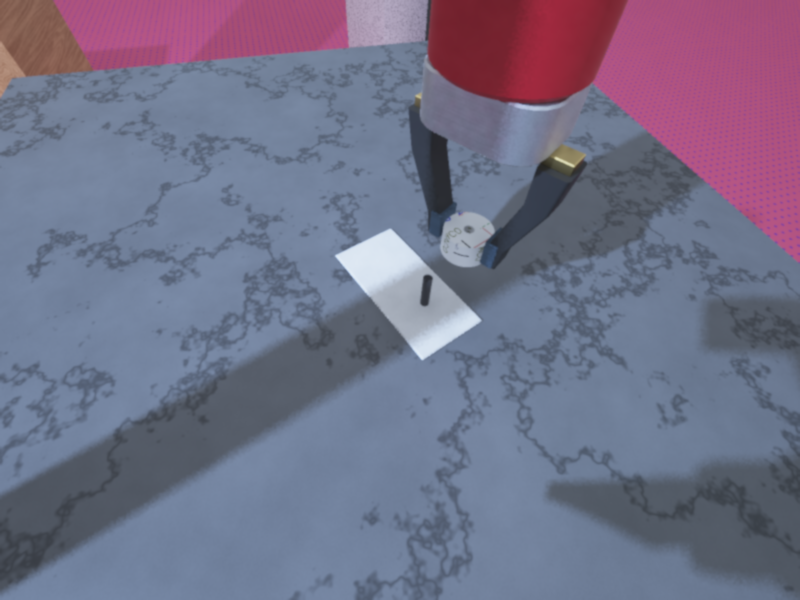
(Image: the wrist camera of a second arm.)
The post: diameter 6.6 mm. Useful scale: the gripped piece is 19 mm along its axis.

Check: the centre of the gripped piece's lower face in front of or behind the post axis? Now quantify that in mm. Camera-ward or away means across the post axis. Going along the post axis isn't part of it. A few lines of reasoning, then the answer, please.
Lower end at (464, 249), post at (428, 277)
Gap along the axis ≈ 1.1 mm
Pushed straight on, it lands at (464, 250)
Its miss has a component of 33.3 px away from the viewer
Scale that way ≈ 1.12 px/mm
Offset = 33.3 / 1.12 = 29.7 mm
Answer: behind, 29.7 mm
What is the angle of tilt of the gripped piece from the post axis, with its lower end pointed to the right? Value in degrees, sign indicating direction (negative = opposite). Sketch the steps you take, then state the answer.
Lower end at (464, 249)
10 mm back along its center line: (466, 238)
If it were straight, that would be at (466, 238)
The difference has a component of 0.0 px to the left
At about 1.51 px/mm, that's 0.0 / 1.51 = 0.0 mm
Its rear end leans asin(0.0 / 10) = 0° that way
Answer: 0
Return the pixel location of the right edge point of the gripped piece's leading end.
(488, 253)
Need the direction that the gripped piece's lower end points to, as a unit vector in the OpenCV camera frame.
[-0.03, 0.58, 0.81]
